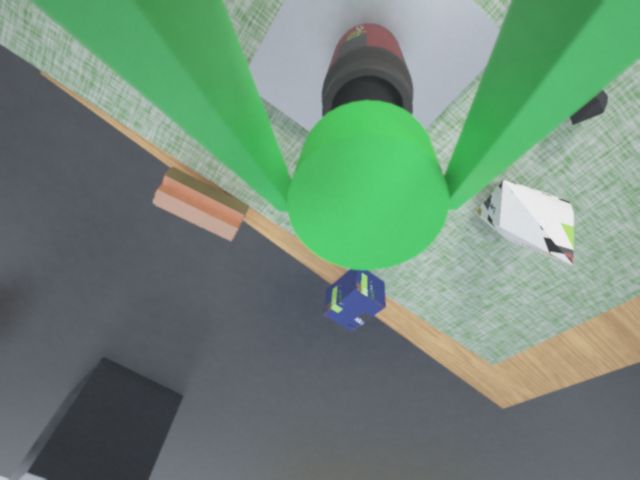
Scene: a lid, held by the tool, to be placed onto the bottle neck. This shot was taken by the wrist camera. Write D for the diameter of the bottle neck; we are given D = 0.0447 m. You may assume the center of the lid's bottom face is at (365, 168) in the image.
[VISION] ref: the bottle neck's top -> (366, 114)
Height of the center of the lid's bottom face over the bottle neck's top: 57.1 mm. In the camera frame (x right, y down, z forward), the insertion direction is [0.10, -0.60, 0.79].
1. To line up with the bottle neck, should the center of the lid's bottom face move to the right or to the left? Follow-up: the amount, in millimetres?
0 mm

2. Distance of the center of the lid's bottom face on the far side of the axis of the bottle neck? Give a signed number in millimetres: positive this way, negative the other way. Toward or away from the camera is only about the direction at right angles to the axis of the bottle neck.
0
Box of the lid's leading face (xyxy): [300, 100, 433, 222]
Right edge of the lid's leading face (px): (433, 166)
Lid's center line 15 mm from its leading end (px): (365, 188)
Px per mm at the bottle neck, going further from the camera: 2.0
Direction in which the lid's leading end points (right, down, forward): [0.10, -0.60, 0.79]
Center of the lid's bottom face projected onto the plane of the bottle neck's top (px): (366, 115)
